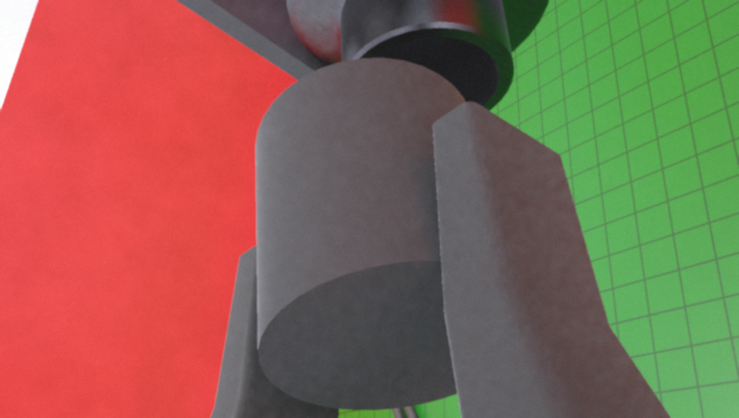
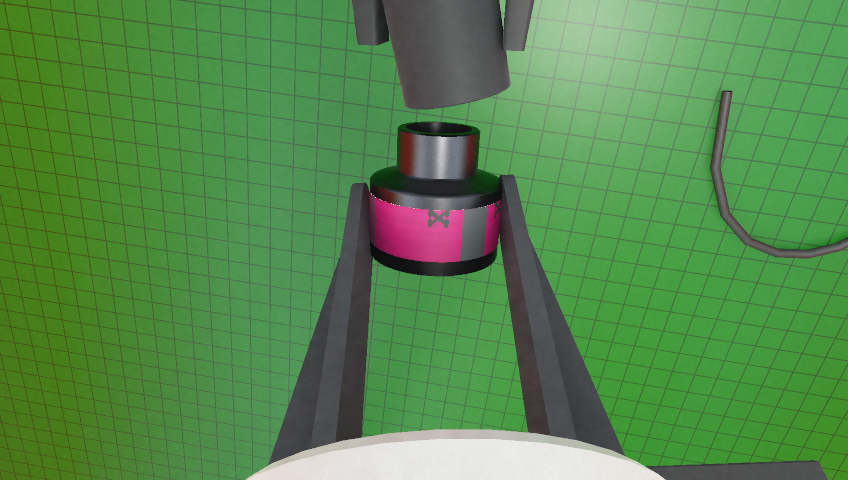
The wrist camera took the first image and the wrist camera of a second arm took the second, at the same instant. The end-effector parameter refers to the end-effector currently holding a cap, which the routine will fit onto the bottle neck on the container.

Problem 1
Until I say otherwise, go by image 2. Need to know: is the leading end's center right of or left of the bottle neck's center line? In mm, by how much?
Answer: right, 4.3 mm

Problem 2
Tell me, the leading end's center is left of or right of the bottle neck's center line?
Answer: right

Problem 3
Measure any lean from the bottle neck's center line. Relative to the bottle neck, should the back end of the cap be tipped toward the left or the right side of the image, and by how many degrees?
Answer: Toward the right side, 14 degrees

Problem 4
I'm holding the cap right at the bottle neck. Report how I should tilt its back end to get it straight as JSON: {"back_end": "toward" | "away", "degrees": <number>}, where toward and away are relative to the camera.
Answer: {"back_end": "away", "degrees": 4}

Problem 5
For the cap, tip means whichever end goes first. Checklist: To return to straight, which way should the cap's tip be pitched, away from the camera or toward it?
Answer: The tip should be pitched 4° toward the camera.

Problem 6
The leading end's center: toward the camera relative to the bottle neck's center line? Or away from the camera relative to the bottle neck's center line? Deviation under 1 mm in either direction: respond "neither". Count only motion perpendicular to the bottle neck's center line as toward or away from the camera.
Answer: toward

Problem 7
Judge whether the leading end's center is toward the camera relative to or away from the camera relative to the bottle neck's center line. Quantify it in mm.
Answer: toward, 7.4 mm

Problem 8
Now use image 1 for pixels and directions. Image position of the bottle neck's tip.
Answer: (428, 86)

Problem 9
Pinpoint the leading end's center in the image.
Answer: (365, 147)

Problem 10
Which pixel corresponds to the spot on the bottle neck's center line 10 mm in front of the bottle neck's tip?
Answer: (435, 150)

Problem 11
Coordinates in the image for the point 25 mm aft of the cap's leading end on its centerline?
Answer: (395, 320)

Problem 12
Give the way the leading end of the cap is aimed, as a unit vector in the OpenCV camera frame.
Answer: [-0.13, -0.75, 0.65]

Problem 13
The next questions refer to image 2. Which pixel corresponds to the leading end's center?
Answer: (457, 95)

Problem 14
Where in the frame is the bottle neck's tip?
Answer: (438, 127)

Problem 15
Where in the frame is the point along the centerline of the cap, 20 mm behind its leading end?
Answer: (442, 10)

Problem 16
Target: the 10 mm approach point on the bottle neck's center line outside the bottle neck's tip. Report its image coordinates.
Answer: (440, 89)

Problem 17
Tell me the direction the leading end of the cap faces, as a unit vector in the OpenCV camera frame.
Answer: [0.20, 0.90, 0.40]

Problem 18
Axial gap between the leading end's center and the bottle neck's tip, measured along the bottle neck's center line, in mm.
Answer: 9.4 mm

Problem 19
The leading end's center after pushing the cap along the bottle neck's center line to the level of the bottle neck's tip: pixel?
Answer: (455, 133)

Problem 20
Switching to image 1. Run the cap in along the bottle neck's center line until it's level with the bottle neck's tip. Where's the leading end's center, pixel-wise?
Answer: (362, 86)

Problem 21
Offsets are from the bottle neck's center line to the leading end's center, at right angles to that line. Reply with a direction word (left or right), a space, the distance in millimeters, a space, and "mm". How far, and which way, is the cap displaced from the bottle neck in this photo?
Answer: left 8.5 mm

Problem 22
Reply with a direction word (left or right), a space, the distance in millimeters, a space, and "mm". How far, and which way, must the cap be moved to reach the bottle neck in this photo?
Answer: right 8.5 mm

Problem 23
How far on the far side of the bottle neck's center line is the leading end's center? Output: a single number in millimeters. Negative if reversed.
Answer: -1.1

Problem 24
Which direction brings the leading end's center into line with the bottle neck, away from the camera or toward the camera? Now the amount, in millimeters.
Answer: away, 1.1 mm
